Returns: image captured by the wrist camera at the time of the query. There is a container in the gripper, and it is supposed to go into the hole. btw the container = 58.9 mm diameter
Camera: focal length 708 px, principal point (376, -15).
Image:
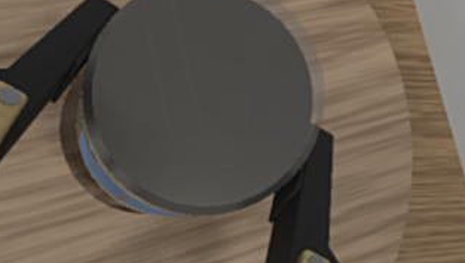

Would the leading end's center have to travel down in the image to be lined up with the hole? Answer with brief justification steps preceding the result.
Leading end at (176, 119), hole at (155, 121)
Gap along the axis ≈ 26.0 mm
Pushed straight in, it lands at (164, 128)
Its miss has a component of 5.8 px down in the image
Scale that way ≈ 2.9 px/mm
Offset = 5.8 / 2.9 = 2.0 mm
Answer: no
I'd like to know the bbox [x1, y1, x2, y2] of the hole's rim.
[59, 36, 241, 213]
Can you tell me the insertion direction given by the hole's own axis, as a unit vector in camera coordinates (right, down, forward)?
[-0.40, 0.28, 0.87]
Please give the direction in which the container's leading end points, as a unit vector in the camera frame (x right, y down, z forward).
[-0.39, 0.29, 0.87]
